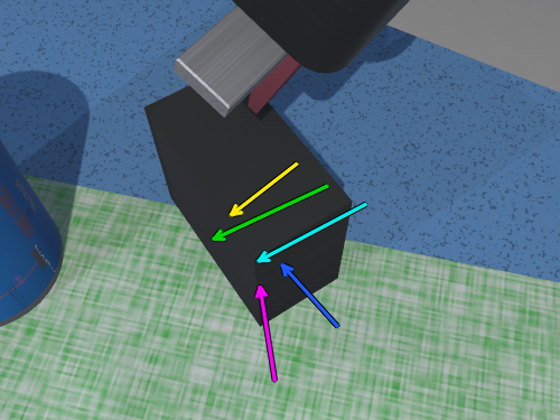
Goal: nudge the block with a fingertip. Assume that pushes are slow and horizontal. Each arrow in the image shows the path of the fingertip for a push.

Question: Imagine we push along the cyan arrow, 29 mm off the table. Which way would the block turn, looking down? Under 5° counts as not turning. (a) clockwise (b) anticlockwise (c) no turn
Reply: a
